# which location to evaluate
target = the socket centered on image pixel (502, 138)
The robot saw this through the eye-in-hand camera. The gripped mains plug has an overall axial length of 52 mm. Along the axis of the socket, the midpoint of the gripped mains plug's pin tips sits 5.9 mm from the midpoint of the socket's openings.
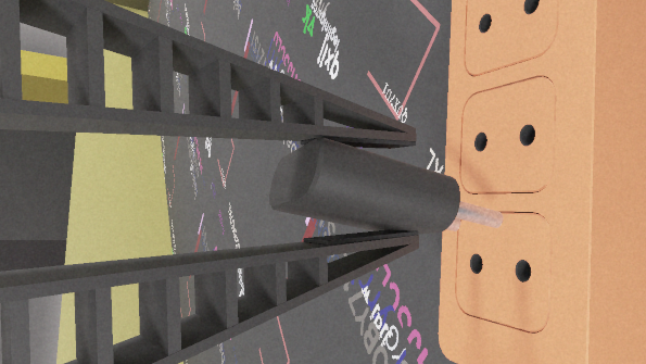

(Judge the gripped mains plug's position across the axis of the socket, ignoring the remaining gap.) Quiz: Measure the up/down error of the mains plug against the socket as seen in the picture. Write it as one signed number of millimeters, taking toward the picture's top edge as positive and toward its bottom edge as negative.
-23.8 mm

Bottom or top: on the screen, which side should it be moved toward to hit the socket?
top
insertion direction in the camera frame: [0.79, 0.07, 0.60]

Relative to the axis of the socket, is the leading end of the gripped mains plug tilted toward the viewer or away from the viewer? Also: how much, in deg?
5.1° toward

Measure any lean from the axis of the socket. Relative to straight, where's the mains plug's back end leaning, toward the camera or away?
It's leaning away from the camera.
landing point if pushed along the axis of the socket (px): [493, 223]

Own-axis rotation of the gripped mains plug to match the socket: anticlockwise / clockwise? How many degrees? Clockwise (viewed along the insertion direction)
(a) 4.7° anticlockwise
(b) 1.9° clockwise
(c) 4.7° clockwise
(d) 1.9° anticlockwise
c

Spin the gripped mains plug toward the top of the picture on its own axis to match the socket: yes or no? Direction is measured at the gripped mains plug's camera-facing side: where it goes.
no
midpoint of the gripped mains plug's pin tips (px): [477, 222]

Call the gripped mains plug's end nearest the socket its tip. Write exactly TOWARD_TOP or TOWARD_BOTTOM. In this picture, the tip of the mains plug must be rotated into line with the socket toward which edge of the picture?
TOWARD_TOP

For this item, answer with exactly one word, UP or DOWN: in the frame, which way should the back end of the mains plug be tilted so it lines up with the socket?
DOWN
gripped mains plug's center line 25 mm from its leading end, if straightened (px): [398, 219]
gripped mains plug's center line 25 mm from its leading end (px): [397, 202]
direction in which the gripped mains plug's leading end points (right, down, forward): [0.82, 0.24, 0.53]
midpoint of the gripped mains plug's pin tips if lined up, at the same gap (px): [486, 136]

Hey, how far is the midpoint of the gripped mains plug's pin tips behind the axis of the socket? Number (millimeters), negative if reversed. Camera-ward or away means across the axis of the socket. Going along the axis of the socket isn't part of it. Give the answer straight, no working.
0.5

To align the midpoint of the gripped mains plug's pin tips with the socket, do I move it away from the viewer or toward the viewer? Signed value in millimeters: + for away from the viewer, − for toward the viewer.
-0.5

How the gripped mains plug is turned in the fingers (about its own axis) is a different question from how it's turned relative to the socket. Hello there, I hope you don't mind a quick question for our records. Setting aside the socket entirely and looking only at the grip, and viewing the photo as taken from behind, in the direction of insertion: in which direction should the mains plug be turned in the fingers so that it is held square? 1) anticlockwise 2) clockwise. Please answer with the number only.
2

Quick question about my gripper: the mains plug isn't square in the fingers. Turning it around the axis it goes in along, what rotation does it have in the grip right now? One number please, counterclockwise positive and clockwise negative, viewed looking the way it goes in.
5.8°
